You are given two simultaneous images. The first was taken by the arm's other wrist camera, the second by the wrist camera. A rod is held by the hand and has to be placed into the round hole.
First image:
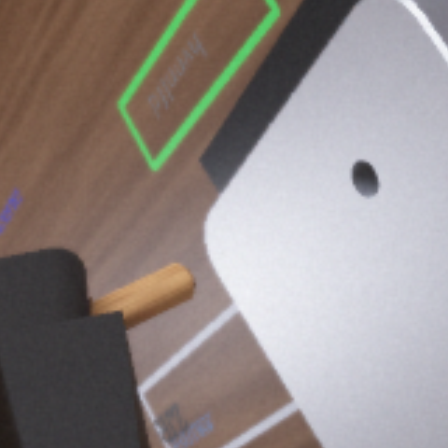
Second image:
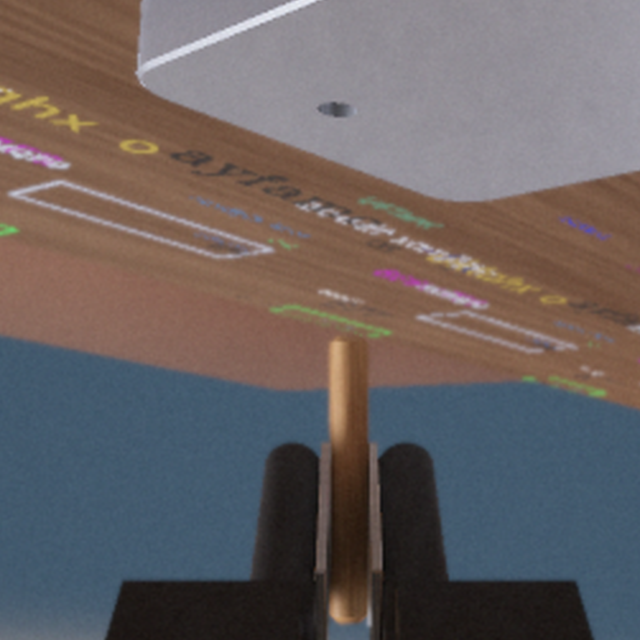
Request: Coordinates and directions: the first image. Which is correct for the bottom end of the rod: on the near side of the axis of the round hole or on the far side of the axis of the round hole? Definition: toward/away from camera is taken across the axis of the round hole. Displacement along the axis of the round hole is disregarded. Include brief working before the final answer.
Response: The first image: tip at [187, 278], round hole at [365, 179]
The second image: tip at [349, 337], round hole at [337, 109]
Let g be the gap along the axis, d the offset away from the first image's camera, and s the offset downward in the first image
s ≈ 3.2 mm
In the first image it looks 23.4 mm out along the axis: 0.78 g + 0.62 d - 0.01 s = 23.4
In the second image it looks 3.5 mm across the axis (right is positive): 0.51 d + 0.86 s = 3.5
Solving: g = 28.9 mm, d = 1.5 mm
So: far side

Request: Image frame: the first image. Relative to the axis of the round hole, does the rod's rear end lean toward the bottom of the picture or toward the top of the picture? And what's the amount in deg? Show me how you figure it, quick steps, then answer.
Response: Tip at [187, 278]
10 mm back along its center line: [119, 311]
If it were straight, that would be at [119, 306]
The difference has a component of 4.7 px toward the bottom of the picture
At about 8.47 px/mm, that's 4.7 / 8.47 = 0.6 mm
Its rear end leans asin(0.6 / 10) = 3° that way, so its tip points toward the top of the picture
So: 3° down

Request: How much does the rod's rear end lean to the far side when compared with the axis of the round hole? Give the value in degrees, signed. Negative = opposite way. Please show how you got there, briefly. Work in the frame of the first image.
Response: Tip at [187, 278]
10 mm back along its center line: [119, 311]
If it were straight, that would be at [119, 306]
The difference has a component of 1.8 px to the far side
At about 3.87 px/mm, that's 1.8 / 3.87 = 0.5 mm
Its rear end leans asin(0.5 / 10) = 3° that way, so its tip points to the near side
So: 3
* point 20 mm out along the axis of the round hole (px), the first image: [241, 228]
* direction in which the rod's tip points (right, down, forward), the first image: [0.85, -0.41, 0.34]
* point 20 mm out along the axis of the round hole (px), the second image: [326, 266]
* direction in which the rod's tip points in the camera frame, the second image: [0.00, -1.00, 0.00]
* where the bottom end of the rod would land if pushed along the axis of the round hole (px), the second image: [365, 111]
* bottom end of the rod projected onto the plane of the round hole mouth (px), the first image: [367, 205]

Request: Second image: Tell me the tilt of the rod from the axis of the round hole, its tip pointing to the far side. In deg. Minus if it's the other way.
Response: -1

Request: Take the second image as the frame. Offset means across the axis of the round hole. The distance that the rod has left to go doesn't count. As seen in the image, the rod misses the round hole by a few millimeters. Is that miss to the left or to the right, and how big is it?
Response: To the right, 3.5 mm
